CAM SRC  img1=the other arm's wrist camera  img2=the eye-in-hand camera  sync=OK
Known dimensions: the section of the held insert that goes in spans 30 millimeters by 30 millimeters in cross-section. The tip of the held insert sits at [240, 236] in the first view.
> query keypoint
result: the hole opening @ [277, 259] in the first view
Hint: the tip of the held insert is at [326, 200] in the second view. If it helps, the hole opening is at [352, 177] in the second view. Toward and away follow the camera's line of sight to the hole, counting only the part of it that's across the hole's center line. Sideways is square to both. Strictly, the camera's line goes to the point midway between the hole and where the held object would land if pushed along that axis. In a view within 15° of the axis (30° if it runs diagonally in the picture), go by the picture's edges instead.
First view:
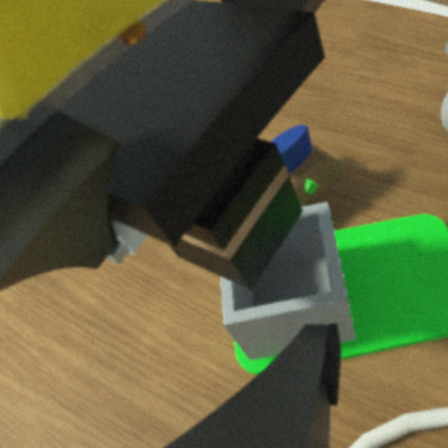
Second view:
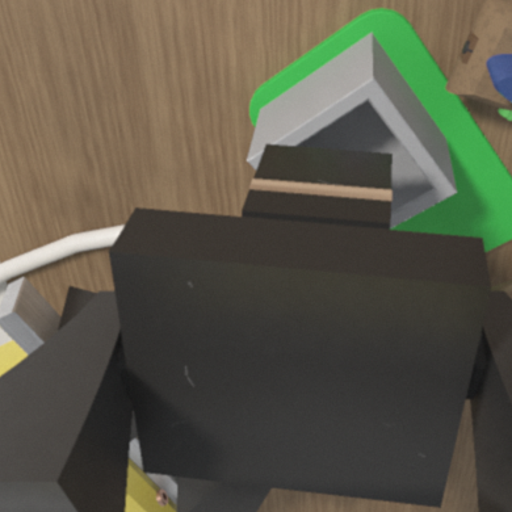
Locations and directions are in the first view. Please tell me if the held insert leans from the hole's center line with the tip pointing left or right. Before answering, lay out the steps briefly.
Tip at [240, 236]
50 mm back along its center line: [175, 125]
If it were straight, that would be at [189, 120]
The difference has a component of 14.4 px left
At about 4.13 px/mm, that's 14.4 / 4.13 = 3.5 mm
Its tail end leans asin(3.5 / 50) = 4° that way, so its tip points right
Answer: right
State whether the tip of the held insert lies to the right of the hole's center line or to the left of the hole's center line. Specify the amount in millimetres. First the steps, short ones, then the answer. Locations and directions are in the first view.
Tip at [240, 236], hole at [277, 259]
Gap along the axis ≈ 19.7 mm
Pushed straight in, it lands at [255, 269]
Its miss has a component of 23.7 px left
Scale that way ≈ 2.9 px/mm
Offset = 23.7 / 2.9 = 8.2 mm
Answer: 8.2 mm left
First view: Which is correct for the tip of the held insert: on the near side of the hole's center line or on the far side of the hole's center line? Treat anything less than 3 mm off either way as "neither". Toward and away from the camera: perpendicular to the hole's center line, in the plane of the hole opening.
neither
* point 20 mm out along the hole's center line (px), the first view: [264, 225]
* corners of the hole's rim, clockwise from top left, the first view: [230, 231], [317, 213], [331, 290], [235, 309]
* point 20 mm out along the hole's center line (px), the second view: [351, 218]
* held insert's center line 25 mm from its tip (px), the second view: [316, 257]
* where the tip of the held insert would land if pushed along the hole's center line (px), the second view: [329, 160]
